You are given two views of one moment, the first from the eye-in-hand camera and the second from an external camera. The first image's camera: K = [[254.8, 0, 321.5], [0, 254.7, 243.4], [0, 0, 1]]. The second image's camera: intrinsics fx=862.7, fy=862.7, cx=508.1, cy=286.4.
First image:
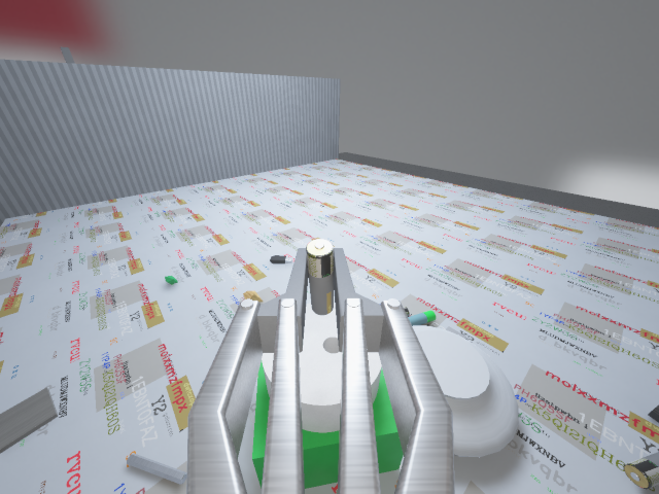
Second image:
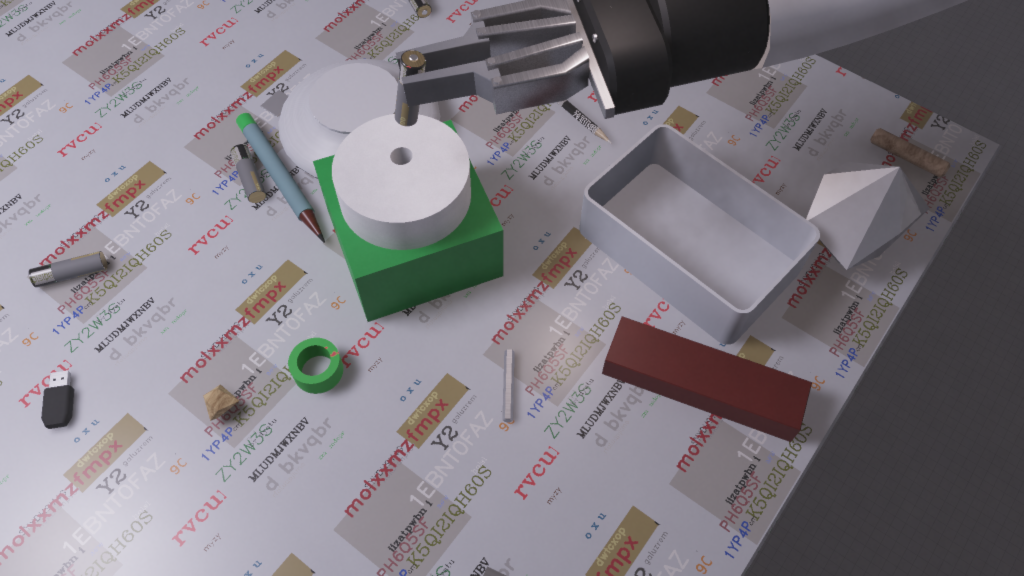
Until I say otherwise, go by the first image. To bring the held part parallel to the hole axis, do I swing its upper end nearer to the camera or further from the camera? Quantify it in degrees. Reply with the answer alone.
10.3° further
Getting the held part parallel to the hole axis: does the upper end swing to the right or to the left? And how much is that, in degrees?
1.2° right
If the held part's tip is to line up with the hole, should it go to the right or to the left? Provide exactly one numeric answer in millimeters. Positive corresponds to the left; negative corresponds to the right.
-7
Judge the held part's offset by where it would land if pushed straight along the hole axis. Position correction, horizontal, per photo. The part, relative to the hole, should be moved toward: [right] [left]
Right
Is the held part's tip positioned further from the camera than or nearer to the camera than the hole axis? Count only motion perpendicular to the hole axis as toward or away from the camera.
nearer
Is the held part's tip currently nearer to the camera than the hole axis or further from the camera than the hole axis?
nearer
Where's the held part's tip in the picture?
(322, 306)
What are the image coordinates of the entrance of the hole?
(332, 344)
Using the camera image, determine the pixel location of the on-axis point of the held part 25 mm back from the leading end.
(321, 279)
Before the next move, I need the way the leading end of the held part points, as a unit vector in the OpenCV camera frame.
[0.03, 0.77, 0.64]
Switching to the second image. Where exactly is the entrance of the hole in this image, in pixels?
(401, 156)
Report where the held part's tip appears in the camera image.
(406, 117)
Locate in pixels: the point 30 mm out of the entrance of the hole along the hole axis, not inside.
(396, 126)
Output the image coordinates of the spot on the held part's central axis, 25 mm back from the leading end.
(409, 89)
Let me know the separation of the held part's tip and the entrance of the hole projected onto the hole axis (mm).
44
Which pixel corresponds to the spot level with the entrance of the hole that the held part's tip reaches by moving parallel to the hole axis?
(412, 163)
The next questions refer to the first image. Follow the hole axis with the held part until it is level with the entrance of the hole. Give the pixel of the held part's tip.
(322, 352)
